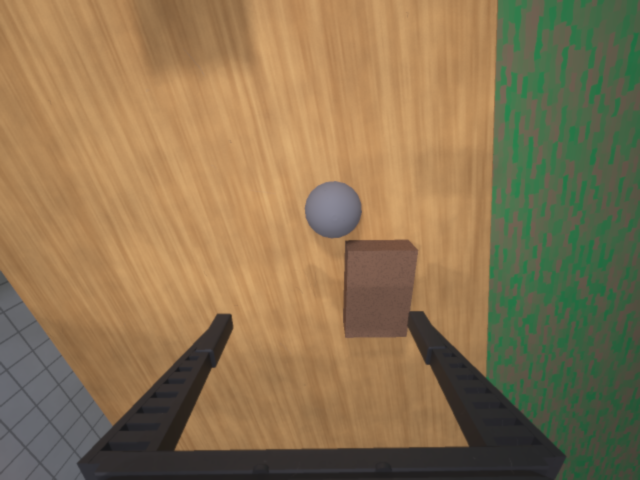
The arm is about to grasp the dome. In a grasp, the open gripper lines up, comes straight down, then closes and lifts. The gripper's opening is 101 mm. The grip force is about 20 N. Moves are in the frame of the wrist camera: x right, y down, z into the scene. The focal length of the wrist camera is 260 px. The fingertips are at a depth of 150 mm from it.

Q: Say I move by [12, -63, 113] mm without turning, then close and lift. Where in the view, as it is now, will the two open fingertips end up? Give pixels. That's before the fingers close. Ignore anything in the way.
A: [282, 223] and [382, 222]

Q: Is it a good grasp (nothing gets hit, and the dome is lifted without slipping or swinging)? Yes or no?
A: Yes

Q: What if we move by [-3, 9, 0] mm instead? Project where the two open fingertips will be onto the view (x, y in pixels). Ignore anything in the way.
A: [227, 337] and [402, 334]

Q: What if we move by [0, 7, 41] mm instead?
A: [251, 312] and [389, 310]

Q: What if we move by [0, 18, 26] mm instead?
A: [245, 335] and [394, 333]

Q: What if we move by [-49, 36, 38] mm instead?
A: [182, 353] and [322, 352]
